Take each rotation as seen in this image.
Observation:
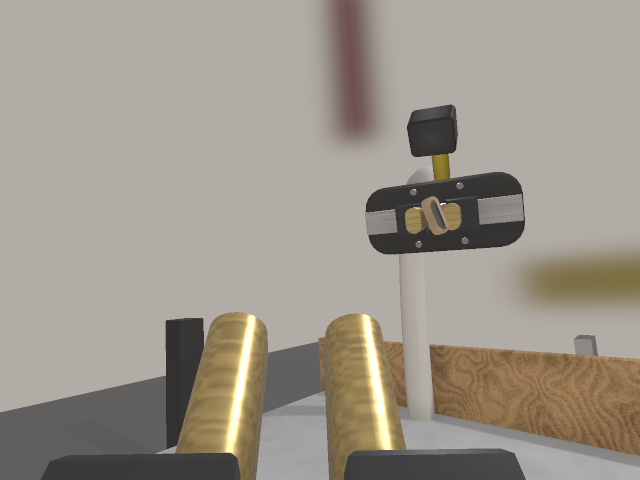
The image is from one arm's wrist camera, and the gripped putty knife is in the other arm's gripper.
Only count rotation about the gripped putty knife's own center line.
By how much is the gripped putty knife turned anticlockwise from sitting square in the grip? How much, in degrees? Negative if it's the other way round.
16
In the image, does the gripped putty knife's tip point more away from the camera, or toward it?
toward
